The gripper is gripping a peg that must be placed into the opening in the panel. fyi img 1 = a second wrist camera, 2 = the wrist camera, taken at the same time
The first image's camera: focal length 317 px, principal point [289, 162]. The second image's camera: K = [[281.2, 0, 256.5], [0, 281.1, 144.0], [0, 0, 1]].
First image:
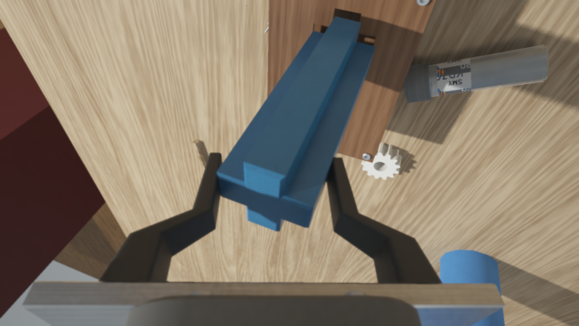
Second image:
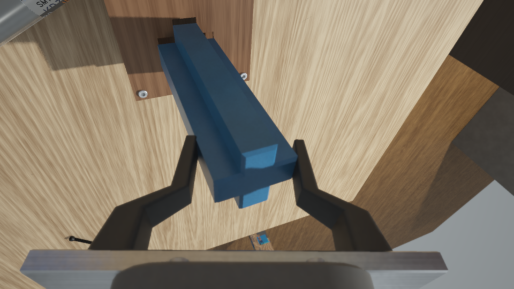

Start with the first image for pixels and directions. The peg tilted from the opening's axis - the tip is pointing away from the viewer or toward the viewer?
Toward
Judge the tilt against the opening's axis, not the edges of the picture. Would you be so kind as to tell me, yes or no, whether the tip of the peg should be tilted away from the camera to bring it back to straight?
Yes
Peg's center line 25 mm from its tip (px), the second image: [198, 72]
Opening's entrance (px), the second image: [187, 45]
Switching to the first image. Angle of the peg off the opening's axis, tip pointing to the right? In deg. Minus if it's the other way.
+1
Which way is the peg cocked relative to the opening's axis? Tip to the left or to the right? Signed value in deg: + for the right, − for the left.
+1
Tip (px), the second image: [187, 50]
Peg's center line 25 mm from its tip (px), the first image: [329, 74]
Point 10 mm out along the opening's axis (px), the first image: [337, 51]
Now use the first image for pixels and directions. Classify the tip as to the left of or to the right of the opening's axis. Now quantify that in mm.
Right, 1.6 mm
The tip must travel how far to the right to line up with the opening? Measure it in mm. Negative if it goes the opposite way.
-1.6
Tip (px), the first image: [341, 49]
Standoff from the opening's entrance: 6.8 mm
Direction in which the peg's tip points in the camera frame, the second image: [-0.40, -0.67, 0.62]
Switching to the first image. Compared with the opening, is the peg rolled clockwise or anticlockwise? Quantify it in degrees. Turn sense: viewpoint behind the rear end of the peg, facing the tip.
Clockwise, 1 degree
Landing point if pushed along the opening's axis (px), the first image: [344, 43]
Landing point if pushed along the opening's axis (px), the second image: [184, 45]
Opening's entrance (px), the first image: [341, 42]
